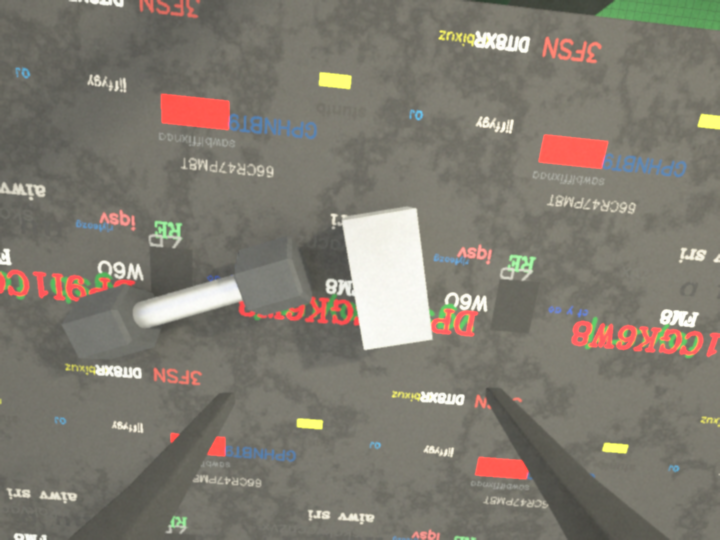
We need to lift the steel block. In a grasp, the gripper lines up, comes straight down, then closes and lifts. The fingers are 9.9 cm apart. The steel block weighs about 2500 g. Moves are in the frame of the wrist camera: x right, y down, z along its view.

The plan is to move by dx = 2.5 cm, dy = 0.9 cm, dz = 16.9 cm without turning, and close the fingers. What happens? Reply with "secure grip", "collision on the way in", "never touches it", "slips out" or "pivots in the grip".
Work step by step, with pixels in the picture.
Open fingertips: (332, 335) and (442, 333)
Their height above the table: 3.0 cm
Way in: clear.
The fingers overlap it by 2.0 cm from their tips.
They meet a corner or a slope.
That's too steep for friction to hold.
Answer: slips out

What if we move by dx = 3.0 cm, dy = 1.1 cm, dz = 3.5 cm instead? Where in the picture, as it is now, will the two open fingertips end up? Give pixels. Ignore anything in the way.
(321, 392) and (519, 388)

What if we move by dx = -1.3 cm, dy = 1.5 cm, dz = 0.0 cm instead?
(202, 434) and (453, 429)

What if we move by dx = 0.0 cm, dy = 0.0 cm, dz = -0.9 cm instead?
(225, 407) and (494, 402)

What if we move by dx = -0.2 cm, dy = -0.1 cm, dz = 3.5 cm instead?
(258, 368) and (455, 364)
